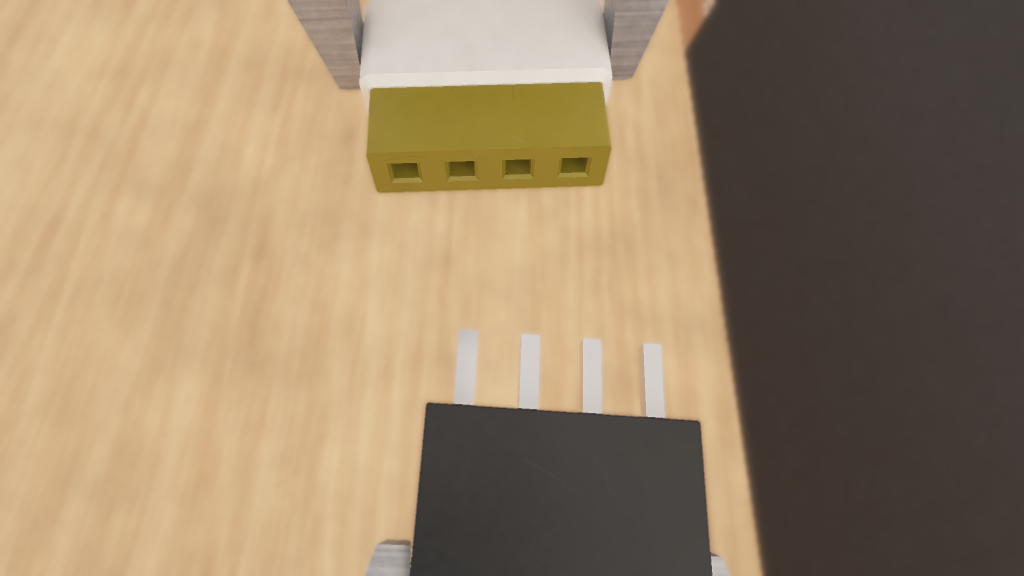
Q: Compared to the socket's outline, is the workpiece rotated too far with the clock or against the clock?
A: with

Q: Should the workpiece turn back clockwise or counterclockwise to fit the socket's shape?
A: counterclockwise

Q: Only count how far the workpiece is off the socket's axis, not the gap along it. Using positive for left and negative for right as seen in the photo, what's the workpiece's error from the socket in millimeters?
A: -8.0 mm

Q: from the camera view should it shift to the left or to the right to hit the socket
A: to the left

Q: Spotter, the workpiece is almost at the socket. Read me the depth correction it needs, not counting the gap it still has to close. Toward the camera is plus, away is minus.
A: +4.0 mm

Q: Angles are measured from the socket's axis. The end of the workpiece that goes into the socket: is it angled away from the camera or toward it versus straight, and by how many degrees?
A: Toward the camera, 2°

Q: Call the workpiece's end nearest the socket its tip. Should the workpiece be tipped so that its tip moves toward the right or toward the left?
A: Its tip should move toward the left.

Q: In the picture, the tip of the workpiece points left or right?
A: right
